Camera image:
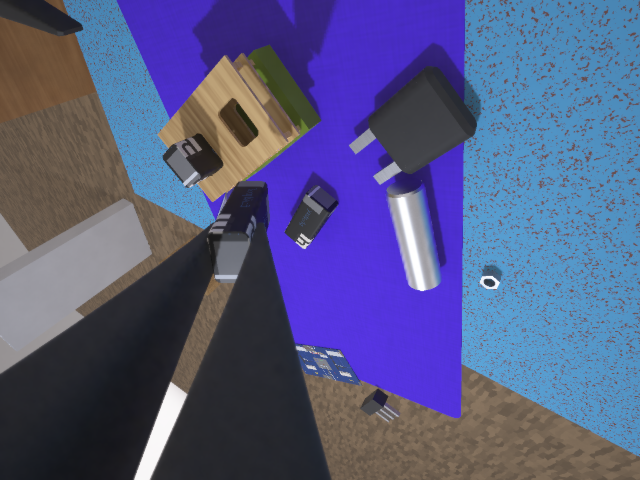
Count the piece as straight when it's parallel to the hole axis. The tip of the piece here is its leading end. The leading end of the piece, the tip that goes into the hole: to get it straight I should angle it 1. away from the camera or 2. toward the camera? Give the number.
2
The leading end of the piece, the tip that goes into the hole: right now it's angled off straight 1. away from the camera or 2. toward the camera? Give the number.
1
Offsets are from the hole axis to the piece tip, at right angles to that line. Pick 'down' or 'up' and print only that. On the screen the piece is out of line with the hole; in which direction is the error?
down
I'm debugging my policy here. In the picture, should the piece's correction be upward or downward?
Upward
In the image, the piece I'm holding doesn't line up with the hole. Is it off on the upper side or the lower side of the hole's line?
lower
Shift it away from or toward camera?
Away
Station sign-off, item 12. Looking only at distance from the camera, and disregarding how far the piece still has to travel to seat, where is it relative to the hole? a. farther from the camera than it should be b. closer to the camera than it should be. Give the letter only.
b
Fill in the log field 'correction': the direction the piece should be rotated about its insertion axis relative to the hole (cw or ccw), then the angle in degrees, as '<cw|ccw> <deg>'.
ccw 38
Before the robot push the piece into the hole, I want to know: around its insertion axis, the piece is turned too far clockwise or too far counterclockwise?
Too far clockwise
